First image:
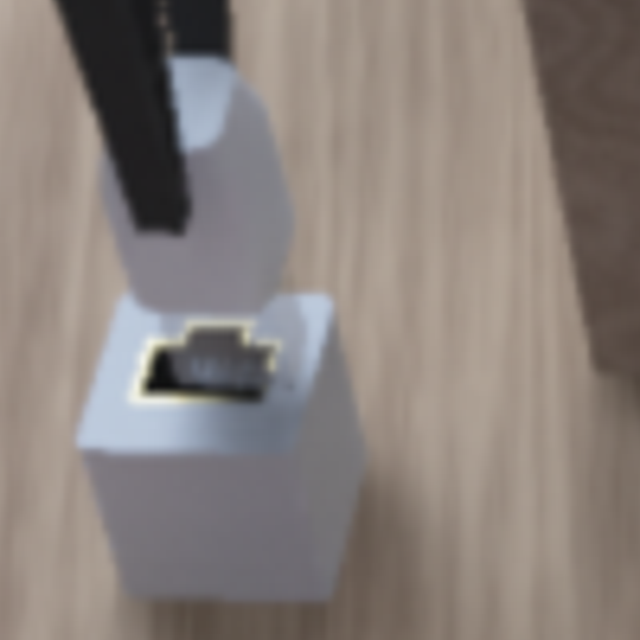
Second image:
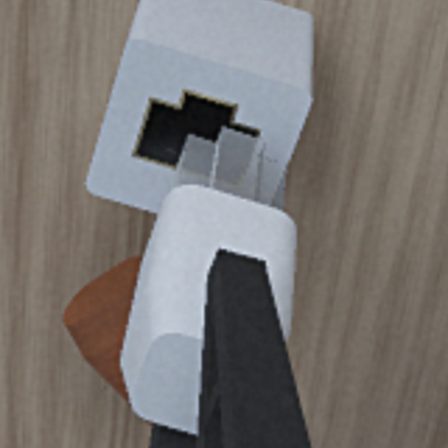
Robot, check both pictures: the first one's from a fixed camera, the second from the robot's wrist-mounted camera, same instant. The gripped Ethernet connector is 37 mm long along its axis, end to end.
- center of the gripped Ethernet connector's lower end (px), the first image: (244, 362)
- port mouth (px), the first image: (206, 371)
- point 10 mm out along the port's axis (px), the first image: (187, 299)
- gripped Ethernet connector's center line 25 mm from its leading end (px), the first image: (194, 189)
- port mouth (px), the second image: (195, 143)
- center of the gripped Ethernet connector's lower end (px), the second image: (229, 171)
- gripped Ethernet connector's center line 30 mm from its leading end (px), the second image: (204, 340)
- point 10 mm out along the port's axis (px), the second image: (187, 187)
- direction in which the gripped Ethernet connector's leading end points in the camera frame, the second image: [0.11, -0.57, 0.81]
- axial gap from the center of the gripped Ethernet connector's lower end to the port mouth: 2.4 mm
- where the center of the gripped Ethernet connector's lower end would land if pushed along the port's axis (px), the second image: (230, 161)
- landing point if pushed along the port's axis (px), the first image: (248, 379)
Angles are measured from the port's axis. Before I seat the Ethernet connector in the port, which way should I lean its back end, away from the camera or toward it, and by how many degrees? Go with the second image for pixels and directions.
Toward the camera, by 3 degrees.
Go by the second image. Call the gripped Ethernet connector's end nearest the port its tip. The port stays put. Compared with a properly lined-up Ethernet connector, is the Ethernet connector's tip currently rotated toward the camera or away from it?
The tip is rotated 3° toward the camera.
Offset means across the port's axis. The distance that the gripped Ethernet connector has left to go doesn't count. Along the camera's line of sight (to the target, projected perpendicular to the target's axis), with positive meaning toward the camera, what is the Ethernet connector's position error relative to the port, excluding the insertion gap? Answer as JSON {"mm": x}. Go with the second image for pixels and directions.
{"mm": -1.6}
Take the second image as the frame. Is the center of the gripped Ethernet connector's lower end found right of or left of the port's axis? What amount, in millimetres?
right, 4.3 mm
